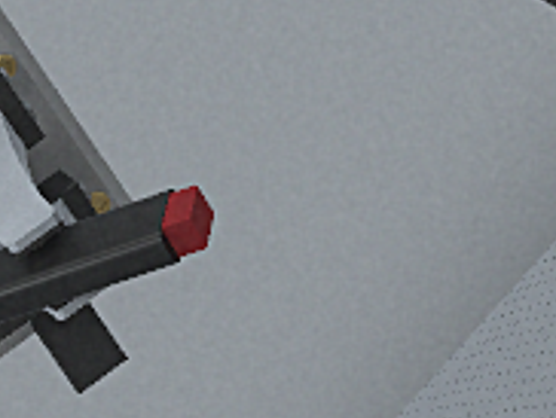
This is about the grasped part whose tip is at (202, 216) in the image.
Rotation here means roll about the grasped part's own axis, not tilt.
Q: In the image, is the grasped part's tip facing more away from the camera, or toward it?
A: Toward

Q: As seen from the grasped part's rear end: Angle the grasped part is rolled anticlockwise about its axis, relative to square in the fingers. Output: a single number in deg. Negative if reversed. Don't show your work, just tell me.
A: -10.9
